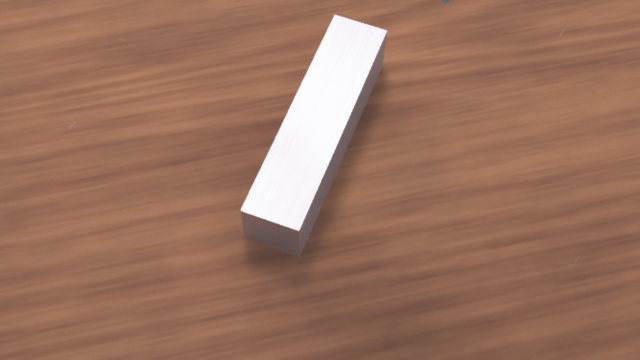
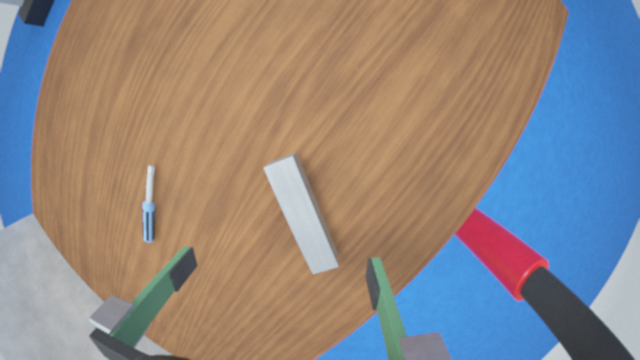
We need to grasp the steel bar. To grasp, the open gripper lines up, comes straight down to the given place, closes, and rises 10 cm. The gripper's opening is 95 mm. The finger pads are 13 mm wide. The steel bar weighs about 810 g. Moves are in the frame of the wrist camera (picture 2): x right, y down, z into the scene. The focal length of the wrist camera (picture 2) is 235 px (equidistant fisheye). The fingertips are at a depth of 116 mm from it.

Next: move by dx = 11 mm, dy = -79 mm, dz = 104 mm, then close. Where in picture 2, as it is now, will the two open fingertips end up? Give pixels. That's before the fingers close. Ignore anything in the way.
(258, 143) and (357, 144)

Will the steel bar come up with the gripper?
No

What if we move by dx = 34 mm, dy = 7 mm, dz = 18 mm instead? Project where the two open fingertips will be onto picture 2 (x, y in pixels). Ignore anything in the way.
(259, 262) and (412, 263)

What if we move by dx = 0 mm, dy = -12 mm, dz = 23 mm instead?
(210, 229) and (360, 236)
